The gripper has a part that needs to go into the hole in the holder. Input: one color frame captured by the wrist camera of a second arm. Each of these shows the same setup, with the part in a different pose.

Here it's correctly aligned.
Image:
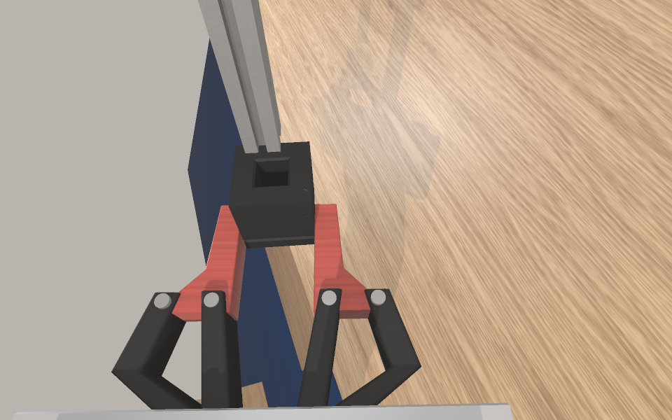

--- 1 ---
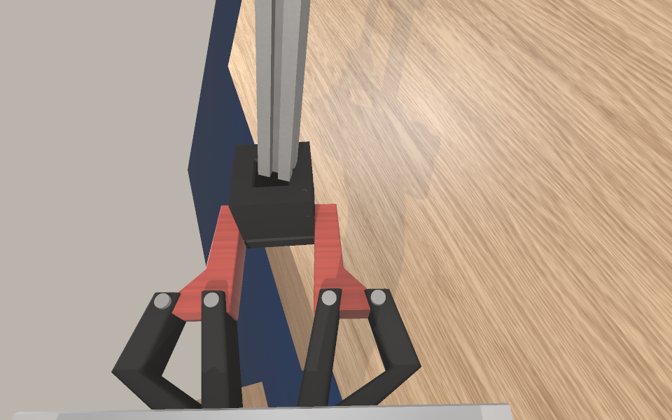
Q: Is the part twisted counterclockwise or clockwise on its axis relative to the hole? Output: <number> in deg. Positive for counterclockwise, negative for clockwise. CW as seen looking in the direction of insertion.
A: -14
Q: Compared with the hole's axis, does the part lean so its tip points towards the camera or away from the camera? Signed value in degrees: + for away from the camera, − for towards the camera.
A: -5
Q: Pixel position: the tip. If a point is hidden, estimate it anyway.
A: (278, 167)
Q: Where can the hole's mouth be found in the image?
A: (271, 171)

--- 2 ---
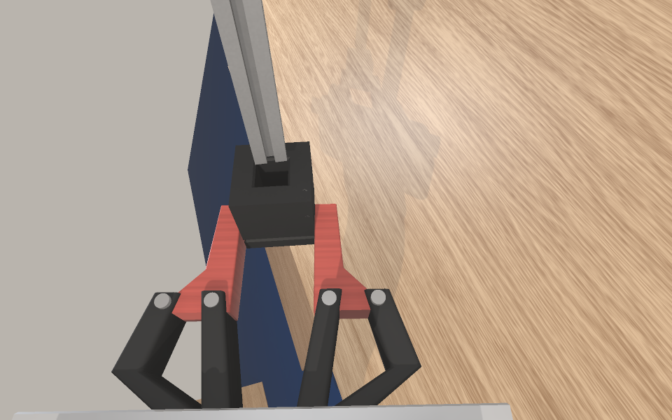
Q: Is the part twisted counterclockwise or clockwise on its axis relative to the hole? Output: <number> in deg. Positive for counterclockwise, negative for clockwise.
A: +6
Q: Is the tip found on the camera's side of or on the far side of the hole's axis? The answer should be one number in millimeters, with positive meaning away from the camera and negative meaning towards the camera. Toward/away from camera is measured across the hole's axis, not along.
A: +4.5
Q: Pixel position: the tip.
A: (270, 151)
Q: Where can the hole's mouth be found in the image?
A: (271, 171)

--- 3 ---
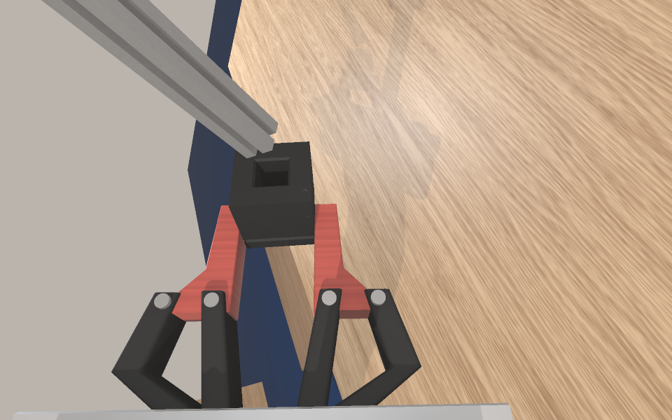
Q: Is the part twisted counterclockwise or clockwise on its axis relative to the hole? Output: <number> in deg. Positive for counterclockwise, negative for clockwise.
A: -11
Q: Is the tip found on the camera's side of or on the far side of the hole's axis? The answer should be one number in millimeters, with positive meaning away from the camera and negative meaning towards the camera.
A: +1.6
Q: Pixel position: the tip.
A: (262, 140)
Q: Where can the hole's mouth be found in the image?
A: (271, 171)

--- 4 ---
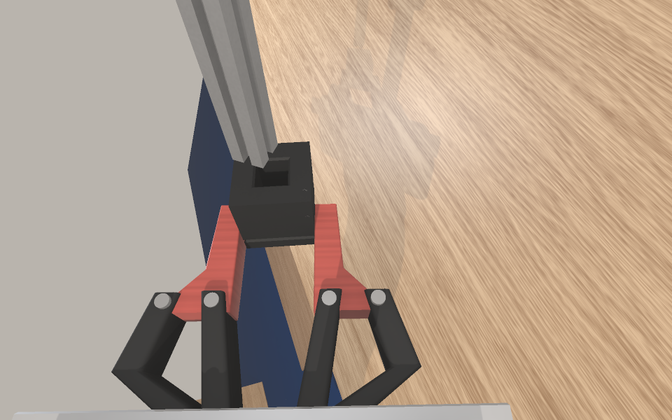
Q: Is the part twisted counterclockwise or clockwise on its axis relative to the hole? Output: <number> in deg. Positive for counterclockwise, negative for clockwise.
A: -24
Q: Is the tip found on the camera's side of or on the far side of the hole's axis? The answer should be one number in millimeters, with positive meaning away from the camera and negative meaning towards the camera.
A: -0.5
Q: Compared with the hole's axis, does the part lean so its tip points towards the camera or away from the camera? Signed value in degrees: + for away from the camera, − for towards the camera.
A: 0
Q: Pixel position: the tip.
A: (255, 151)
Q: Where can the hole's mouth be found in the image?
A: (271, 171)
